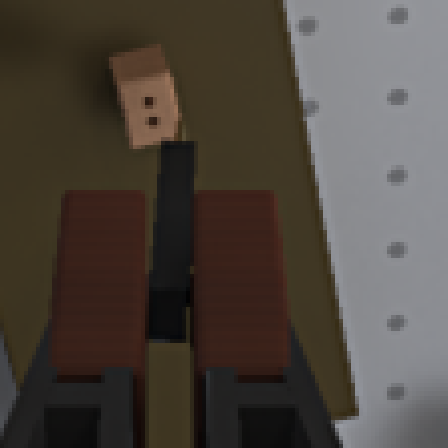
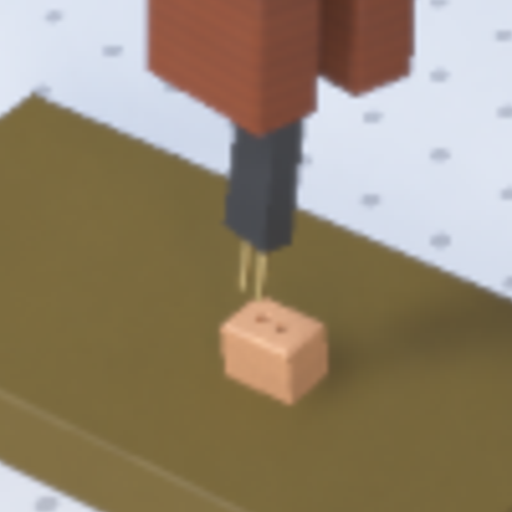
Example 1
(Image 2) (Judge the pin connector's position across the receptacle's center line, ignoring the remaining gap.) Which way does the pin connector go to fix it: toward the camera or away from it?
Away from the camera, 1.5 mm.

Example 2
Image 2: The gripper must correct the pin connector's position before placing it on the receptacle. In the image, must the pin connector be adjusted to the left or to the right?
To the right

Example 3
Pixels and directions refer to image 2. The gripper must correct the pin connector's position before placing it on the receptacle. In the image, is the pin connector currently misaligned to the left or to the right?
To the left

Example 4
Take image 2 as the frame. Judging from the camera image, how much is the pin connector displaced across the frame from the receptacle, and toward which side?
1.8 mm toward the left

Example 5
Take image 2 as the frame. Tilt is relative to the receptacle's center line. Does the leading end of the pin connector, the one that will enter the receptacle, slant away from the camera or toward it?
toward

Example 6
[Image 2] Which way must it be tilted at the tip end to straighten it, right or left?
right

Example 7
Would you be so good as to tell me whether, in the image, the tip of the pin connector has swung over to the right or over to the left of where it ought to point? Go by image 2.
It has swung 10° over to the left.
